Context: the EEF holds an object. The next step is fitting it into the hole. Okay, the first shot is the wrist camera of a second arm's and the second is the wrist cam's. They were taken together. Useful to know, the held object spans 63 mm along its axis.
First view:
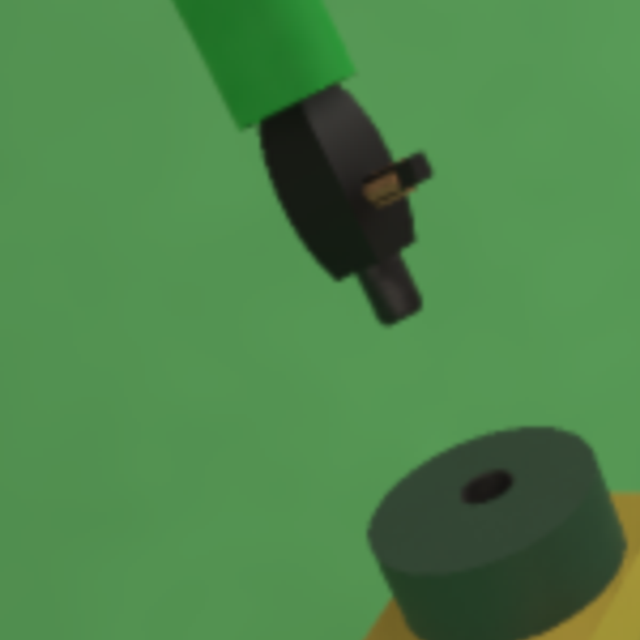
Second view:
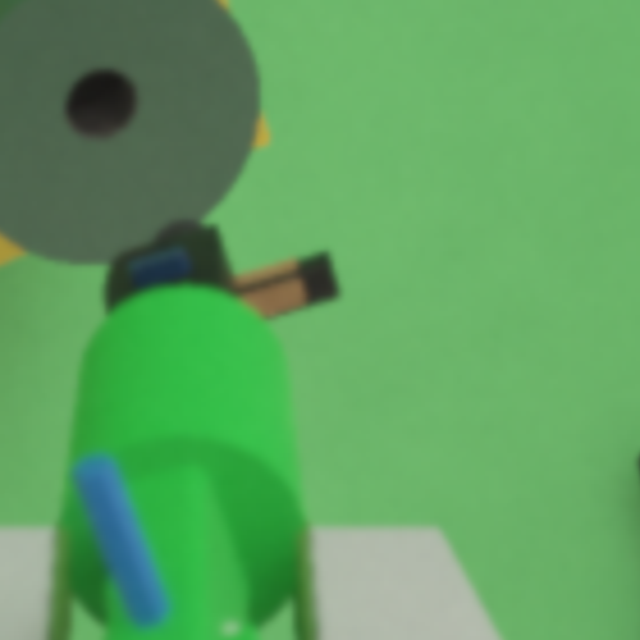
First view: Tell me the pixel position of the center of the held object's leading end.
(404, 317)
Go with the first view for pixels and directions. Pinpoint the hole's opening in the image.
(486, 487)
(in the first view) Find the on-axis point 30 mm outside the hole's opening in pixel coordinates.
(383, 244)
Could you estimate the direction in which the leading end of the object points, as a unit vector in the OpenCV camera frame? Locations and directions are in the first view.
[0.43, 0.86, 0.29]
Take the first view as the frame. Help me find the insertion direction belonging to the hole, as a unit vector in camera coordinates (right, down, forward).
[0.32, 0.74, 0.60]
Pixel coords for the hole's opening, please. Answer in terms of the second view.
(101, 104)
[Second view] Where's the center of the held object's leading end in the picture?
(185, 248)
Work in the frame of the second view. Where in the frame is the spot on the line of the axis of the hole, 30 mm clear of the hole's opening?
(218, 285)
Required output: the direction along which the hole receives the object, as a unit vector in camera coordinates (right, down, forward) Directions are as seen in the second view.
[-0.30, -0.58, 0.75]
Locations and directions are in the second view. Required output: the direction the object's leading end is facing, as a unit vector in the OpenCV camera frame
[0.01, -0.49, 0.87]
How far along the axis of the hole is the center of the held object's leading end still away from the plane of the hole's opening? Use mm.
22.3 mm
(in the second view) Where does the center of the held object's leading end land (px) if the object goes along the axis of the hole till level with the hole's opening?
(103, 119)
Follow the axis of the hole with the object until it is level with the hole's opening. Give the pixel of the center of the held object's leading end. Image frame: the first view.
(479, 494)
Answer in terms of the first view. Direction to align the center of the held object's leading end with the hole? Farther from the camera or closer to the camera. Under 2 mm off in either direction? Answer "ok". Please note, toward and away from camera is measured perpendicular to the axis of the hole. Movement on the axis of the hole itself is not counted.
ok
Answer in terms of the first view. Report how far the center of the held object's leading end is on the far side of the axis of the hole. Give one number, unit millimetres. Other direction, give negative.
-0.9
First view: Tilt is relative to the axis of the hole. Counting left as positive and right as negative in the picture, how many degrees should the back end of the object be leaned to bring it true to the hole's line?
-3.1°
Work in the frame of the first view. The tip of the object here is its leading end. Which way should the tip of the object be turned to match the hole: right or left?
Left
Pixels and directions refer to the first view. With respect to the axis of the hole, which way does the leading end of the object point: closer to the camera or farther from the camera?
closer
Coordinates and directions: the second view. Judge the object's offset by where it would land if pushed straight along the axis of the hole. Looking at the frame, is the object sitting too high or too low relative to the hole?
Too low
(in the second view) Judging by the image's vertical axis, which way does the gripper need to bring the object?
Up
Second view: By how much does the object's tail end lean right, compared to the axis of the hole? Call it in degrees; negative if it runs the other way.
-17.7
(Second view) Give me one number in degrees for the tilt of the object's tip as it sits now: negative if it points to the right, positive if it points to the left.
-17.7°
